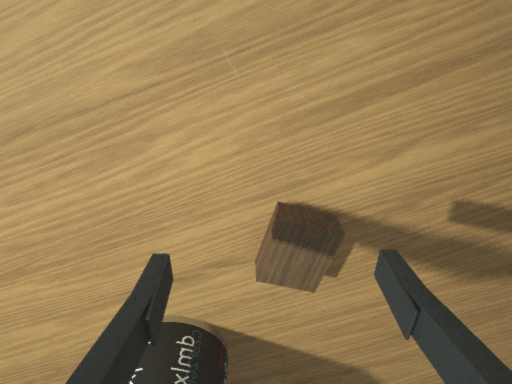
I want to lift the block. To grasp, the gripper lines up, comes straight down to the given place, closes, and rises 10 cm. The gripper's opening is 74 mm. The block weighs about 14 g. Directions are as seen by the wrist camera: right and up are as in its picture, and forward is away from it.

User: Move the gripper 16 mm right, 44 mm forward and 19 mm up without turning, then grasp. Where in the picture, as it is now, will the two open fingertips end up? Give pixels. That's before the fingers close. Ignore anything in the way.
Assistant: (227, 207) and (375, 205)

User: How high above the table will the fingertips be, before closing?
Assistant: 9 mm

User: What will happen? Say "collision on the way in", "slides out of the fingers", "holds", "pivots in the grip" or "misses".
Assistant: slides out of the fingers

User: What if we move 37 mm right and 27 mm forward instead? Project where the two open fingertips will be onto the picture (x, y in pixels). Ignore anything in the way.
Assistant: (271, 252) and (436, 249)

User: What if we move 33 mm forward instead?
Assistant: (190, 250) and (350, 247)

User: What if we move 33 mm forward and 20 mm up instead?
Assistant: (190, 206) and (350, 203)

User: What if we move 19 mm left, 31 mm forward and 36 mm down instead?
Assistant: (147, 331) and (310, 327)

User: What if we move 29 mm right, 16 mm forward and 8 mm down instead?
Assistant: (252, 277) and (431, 274)

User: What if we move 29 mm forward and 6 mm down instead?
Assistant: (188, 265) and (352, 261)
